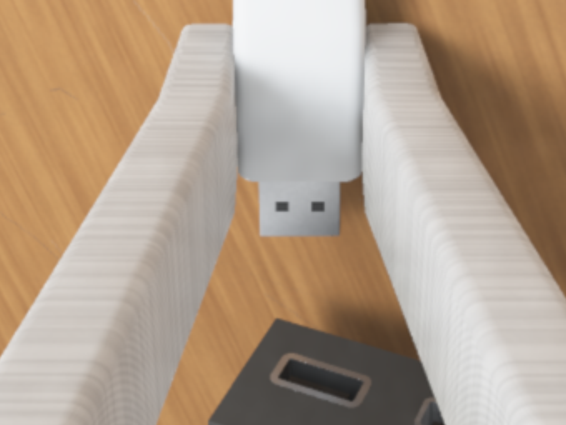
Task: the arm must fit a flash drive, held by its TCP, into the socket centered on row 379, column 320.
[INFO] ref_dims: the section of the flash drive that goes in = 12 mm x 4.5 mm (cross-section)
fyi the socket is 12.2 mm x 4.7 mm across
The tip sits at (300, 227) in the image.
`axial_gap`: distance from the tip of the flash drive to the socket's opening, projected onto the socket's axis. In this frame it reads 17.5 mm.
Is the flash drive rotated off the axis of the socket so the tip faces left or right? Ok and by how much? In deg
0 degrees

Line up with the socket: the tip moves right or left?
right

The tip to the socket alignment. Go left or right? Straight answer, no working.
right

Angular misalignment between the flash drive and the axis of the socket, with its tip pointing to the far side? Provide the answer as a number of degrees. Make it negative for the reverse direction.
0

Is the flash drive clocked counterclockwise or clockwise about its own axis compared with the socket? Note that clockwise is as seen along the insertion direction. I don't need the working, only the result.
counterclockwise

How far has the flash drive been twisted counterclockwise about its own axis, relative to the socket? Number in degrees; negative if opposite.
24

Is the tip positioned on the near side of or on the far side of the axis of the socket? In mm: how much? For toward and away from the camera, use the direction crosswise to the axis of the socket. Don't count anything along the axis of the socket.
far side, 14.1 mm

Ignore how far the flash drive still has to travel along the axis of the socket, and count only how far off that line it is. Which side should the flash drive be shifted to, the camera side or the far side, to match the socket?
The camera side, 14.1 mm.
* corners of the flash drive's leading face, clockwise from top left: (260, 218), (339, 218), (340, 237), (259, 237)
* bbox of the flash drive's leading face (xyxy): [259, 218, 340, 237]
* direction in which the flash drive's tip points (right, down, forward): [0.02, 0.85, 0.53]
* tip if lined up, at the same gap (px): (321, 289)
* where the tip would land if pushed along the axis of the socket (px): (300, 315)
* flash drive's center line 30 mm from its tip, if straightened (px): (299, 58)
